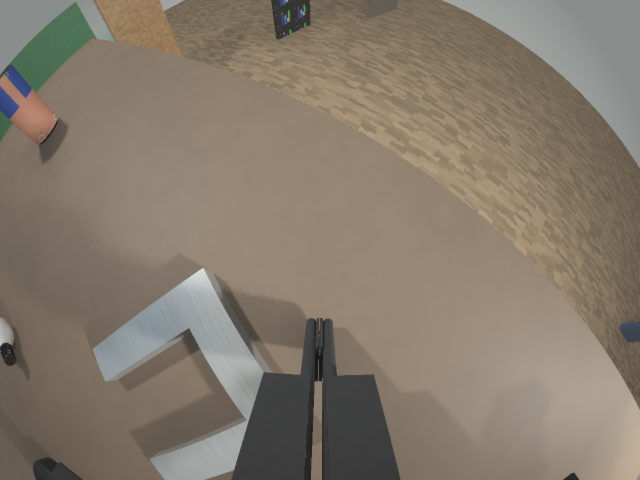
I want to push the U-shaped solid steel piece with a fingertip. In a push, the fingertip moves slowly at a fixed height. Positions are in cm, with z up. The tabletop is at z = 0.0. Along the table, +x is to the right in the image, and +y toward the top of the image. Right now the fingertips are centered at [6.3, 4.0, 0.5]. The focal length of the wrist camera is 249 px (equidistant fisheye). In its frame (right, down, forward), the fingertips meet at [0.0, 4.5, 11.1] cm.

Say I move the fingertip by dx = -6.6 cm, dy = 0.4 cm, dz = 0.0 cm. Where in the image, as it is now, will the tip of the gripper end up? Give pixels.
[192, 318]

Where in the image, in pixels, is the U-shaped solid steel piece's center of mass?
[192, 387]

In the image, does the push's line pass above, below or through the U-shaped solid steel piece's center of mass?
Above it

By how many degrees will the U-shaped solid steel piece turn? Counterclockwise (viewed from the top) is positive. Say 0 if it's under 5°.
23
